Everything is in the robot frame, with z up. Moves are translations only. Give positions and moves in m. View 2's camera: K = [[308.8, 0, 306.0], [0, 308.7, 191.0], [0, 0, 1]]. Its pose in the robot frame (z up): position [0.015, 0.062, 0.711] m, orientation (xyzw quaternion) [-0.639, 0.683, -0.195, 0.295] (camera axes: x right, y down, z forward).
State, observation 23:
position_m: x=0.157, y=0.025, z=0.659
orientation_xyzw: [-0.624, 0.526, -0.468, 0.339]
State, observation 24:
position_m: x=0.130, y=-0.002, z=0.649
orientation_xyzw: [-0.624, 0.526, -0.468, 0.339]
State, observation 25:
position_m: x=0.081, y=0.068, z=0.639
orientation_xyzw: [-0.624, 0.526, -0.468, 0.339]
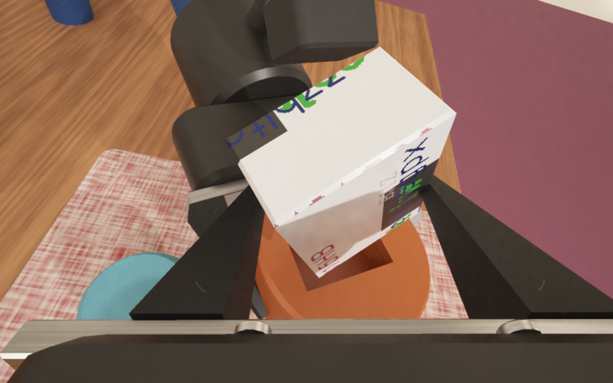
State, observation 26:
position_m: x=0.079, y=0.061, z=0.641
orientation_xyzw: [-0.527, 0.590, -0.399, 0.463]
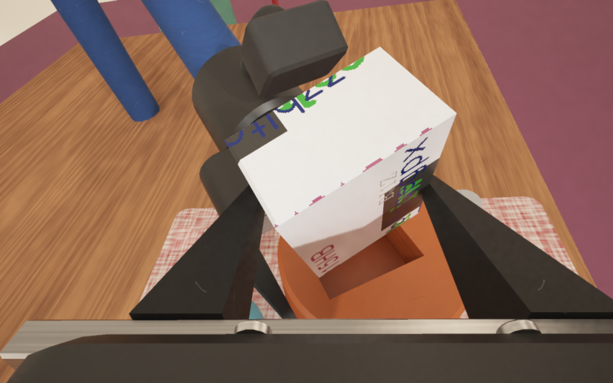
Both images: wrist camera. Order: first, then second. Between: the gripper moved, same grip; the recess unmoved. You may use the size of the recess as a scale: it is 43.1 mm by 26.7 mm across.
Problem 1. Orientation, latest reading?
[-0.527, 0.590, -0.399, 0.463]
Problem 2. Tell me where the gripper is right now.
x=0.079, y=0.061, z=0.641
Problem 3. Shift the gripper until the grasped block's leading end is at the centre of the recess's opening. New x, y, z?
x=0.080, y=0.057, z=0.616
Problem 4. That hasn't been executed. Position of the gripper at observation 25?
x=0.081, y=0.068, z=0.639
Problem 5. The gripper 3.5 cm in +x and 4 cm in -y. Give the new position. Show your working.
Now at x=0.079, y=0.061, z=0.641
Move by x=0.035, y=-0.040, z=0.000
x: 0.079 + 0.035 = 0.114
y: 0.061 - 0.040 = 0.021
z: 0.641 + 0.000 = 0.641
=> x=0.114, y=0.021, z=0.641
